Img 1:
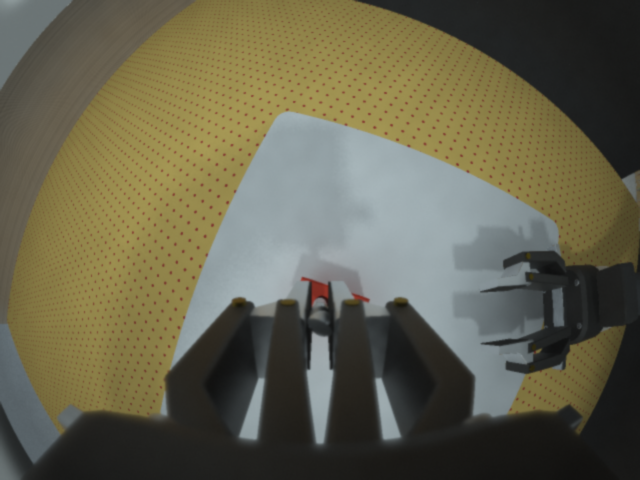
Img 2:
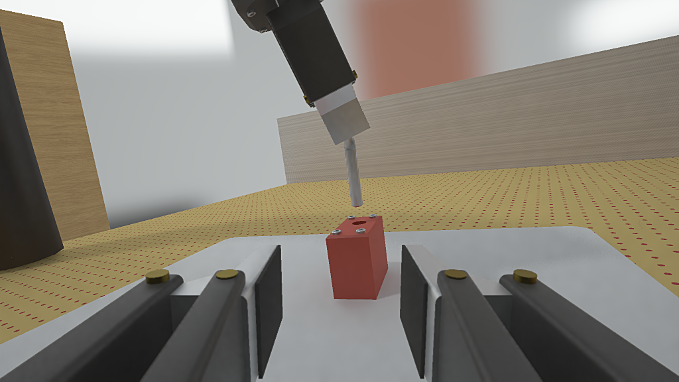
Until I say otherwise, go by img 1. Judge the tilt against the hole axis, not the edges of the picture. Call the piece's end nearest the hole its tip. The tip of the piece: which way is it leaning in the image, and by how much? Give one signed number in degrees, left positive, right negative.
4°
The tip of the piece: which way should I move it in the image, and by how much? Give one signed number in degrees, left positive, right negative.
-4°
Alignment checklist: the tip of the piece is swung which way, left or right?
left
